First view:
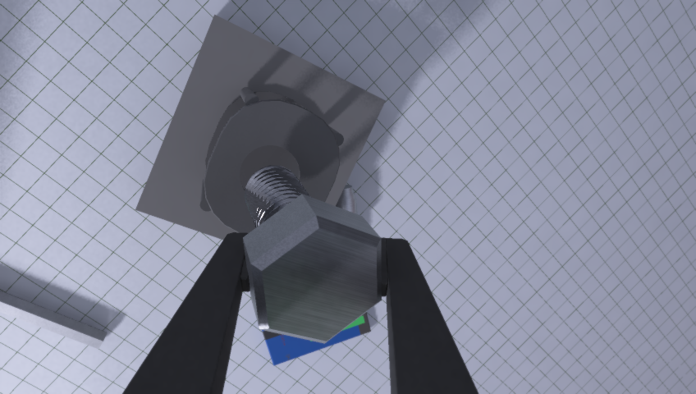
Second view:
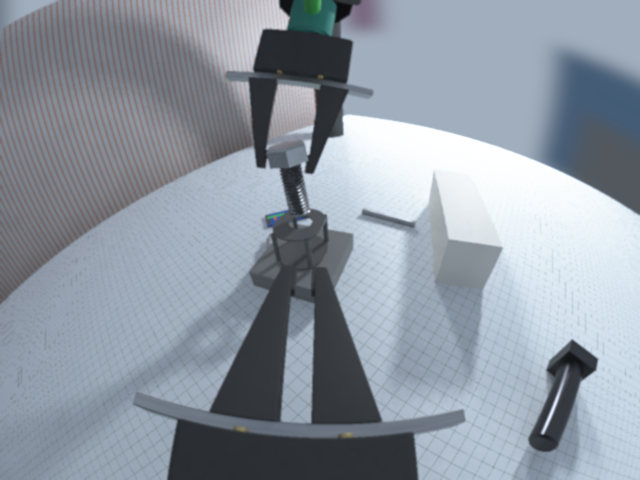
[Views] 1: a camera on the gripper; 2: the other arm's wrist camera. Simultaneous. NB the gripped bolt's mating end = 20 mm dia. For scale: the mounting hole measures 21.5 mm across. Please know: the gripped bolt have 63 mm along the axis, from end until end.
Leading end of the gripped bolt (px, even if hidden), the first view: x=272, y=191
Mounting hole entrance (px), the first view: x=270, y=174
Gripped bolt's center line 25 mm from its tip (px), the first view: x=288, y=221
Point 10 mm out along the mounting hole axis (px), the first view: x=273, y=181
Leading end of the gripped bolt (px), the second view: x=299, y=212
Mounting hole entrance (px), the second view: x=300, y=221
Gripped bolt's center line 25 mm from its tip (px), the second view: x=294, y=187
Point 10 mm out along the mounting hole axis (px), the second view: x=299, y=212
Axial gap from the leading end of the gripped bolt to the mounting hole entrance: 8 mm
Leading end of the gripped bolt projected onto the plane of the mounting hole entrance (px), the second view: x=300, y=219
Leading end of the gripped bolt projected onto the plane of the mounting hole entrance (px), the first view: x=270, y=185
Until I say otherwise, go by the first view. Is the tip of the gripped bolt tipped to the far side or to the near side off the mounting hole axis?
Near side
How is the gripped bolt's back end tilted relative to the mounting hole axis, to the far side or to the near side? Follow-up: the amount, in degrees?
7° to the far side
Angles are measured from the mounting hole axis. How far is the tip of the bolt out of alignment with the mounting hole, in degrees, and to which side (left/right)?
2 degrees, left
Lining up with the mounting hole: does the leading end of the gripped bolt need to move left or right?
Right
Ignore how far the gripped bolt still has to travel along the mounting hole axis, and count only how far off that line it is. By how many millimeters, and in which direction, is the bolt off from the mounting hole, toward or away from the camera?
4 mm away from the camera
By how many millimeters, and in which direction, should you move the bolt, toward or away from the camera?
4 mm toward the camera
